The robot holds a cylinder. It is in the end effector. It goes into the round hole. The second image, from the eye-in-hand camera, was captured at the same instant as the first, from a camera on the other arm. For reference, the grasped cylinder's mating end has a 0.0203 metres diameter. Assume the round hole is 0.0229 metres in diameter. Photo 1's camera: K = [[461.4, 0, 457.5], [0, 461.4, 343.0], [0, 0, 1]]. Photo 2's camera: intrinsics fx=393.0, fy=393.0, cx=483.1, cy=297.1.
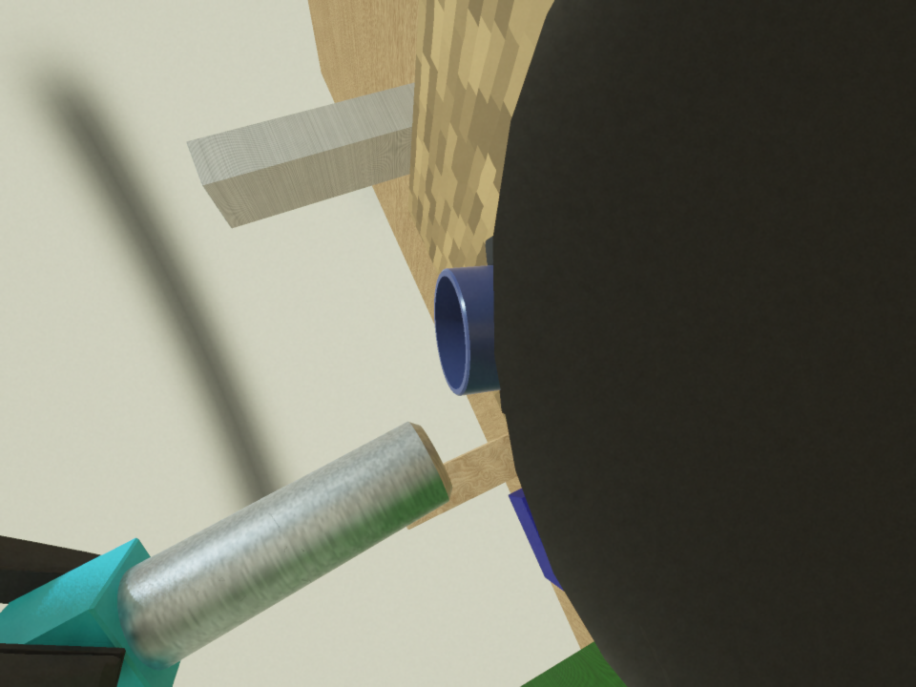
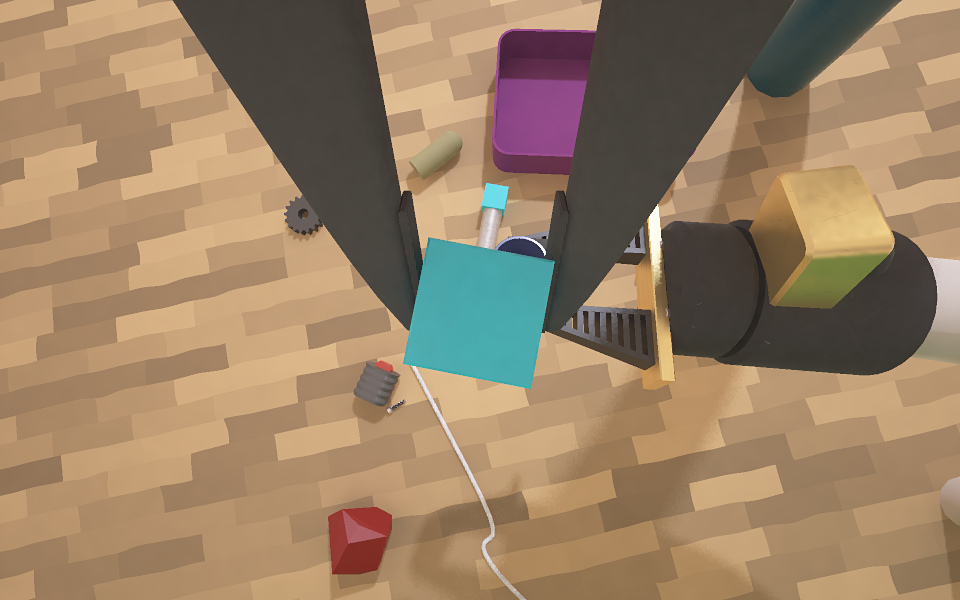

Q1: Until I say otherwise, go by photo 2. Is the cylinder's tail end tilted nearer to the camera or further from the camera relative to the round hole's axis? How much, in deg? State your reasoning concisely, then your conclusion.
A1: If it were straight, the cylinder would be seen about 20° from end-on
It's seen about 1° from end-on
Its tail end leans 20 - 1 = 19° nearer to the camera, so its leading end points further from the camera
Final answer: Nearer, 19°
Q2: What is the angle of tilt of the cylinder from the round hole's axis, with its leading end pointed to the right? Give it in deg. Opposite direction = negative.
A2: -2
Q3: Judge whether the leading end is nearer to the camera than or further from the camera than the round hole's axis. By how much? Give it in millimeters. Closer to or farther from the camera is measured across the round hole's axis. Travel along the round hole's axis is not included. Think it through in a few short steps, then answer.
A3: Photo 2: leading end at x=483, y=316, round hole at x=520, y=260
Photo 1: leading end at x=435, y=456, round hole at x=448, y=332
Let g be the gap along the axis, d the offset away from photo 2's camera, and s the offset to the right in photo 2
s ≈ -12.7 mm
In photo 2 it looks -24.9 mm out along the axis: 0.47 g + 0.88 d + 0.07 s = -24.9
In photo 1 it looks 6.2 mm out along the axis: 0.97 g - 0.01 d - 0.24 s = 6.2
Solving: g = 3.0 mm, d = -28.9 mm
Final answer: Nearer, 28.9 mm
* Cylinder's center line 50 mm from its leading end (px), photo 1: x=220, y=576
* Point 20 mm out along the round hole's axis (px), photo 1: x=347, y=343
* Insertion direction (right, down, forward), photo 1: [0.96, -0.11, 0.26]
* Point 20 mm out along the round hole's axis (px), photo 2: x=524, y=237
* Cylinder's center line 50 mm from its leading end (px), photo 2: x=482, y=314
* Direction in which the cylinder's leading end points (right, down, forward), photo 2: [0.01, 0.05, 1.00]
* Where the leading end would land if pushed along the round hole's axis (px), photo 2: x=483, y=318
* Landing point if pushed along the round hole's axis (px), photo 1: x=447, y=454
